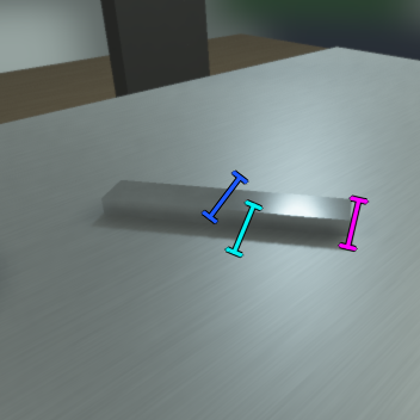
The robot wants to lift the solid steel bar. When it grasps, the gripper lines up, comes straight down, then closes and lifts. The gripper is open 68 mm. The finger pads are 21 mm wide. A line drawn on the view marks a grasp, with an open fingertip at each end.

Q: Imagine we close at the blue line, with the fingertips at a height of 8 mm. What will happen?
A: It's held firmly, and lifts cleanly.
